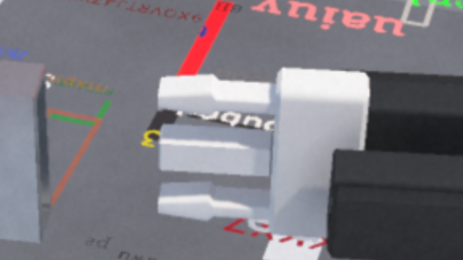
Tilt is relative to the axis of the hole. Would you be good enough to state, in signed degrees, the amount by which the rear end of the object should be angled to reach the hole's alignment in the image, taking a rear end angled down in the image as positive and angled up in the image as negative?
+2°
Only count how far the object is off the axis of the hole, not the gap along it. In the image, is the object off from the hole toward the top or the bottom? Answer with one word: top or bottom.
top
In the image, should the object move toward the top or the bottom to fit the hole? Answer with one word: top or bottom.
bottom
